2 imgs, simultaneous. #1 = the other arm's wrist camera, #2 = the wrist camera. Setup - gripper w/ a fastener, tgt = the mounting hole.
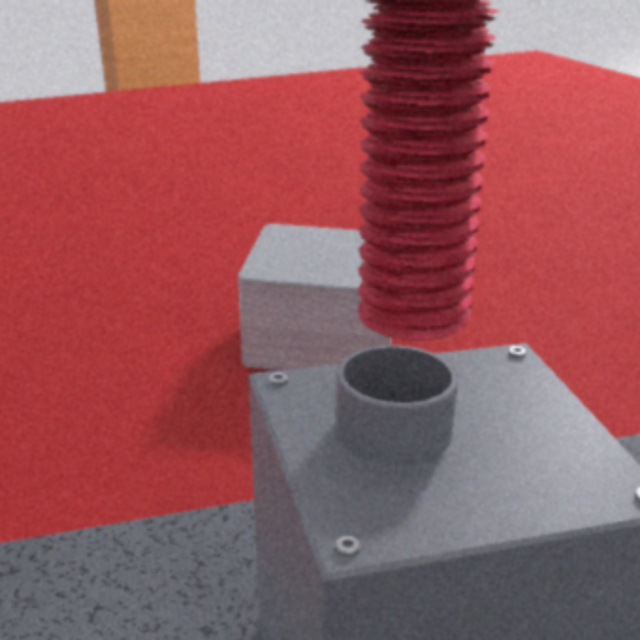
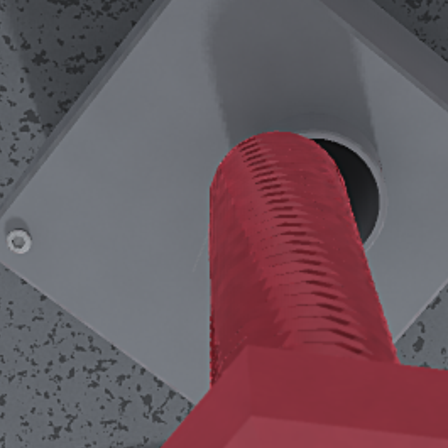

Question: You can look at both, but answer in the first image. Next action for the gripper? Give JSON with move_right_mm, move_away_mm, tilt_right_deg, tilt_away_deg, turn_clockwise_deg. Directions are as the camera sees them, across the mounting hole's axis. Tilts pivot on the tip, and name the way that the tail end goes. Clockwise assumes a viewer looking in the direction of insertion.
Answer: {"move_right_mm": -2.1, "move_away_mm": 7.5, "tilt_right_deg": 2, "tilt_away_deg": -3, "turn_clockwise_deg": 0}
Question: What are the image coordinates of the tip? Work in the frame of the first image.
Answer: (413, 317)
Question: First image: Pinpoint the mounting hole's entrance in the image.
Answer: (397, 373)
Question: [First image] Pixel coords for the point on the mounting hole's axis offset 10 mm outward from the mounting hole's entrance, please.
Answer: (401, 326)
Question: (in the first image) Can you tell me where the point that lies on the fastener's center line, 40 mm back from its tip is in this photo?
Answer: (426, 65)
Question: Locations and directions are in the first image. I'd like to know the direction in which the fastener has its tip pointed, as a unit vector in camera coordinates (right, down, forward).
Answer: [-0.02, 0.84, 0.54]
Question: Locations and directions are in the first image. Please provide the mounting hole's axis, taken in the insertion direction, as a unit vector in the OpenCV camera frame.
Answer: [-0.04, 0.81, 0.58]
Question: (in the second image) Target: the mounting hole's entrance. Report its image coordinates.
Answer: (313, 203)
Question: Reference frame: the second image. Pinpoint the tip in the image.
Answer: (277, 194)
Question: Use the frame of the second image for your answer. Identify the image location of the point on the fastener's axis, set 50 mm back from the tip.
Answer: (294, 314)
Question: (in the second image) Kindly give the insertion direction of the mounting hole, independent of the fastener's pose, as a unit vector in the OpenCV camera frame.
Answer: [-0.03, -0.29, 0.96]
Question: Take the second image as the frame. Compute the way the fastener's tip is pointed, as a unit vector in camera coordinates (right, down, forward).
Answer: [-0.07, -0.31, 0.95]
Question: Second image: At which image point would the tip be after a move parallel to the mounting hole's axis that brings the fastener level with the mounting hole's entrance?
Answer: (277, 169)
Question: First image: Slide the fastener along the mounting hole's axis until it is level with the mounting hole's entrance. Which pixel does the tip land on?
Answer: (407, 395)
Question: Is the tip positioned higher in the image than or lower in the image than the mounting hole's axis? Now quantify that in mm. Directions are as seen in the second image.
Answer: Higher, 5.5 mm
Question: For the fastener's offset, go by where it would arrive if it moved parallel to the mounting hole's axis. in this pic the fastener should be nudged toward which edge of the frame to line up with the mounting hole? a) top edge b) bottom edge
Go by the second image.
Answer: b
